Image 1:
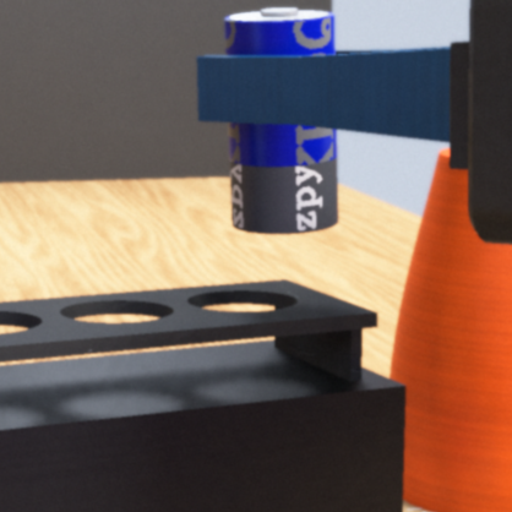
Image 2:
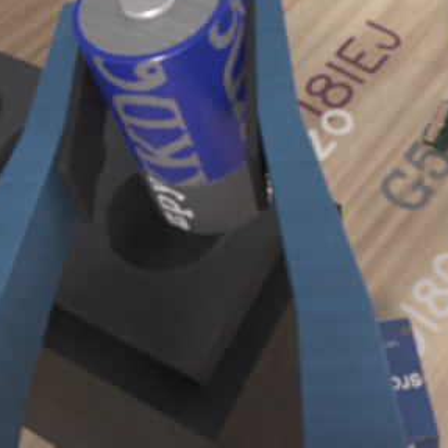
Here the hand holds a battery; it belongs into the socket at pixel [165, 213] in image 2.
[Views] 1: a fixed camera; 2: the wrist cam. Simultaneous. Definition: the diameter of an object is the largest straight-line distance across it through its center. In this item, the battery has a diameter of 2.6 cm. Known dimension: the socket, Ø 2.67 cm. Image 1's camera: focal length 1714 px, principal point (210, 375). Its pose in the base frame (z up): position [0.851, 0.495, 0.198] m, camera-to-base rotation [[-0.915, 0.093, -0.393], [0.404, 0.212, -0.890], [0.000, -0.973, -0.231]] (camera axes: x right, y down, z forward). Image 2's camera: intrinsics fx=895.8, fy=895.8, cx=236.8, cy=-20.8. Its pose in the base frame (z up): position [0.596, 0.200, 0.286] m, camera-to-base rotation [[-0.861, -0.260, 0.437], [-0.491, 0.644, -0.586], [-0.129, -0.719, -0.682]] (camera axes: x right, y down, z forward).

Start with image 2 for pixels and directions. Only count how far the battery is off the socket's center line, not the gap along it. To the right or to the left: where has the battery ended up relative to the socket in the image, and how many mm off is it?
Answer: To the right, 12.1 mm
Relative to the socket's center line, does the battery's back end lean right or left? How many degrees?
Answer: Left, 4 degrees
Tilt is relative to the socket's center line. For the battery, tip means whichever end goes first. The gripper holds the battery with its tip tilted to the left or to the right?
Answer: The tip is tilted to the right.
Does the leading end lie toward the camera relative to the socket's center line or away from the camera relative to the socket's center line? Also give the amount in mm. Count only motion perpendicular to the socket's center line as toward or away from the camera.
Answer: Toward, 6.8 mm
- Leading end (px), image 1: (285, 224)
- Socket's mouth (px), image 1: (242, 300)
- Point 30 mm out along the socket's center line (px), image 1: (242, 176)
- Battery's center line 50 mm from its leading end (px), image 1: (279, 15)
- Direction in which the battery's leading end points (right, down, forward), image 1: [0.04, 0.96, 0.29]
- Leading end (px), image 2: (216, 175)
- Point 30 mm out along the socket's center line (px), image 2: (137, 129)
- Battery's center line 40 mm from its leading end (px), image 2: (164, 41)
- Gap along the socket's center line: 17.2 mm
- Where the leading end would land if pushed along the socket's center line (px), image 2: (228, 222)
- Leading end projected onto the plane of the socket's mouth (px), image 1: (284, 293)
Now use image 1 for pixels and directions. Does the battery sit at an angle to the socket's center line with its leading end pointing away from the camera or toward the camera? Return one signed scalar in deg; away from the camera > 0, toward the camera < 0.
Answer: 3
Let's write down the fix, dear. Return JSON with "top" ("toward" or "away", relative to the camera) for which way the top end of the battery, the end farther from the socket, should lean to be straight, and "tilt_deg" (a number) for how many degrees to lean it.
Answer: {"top": "away", "tilt_deg": 3}
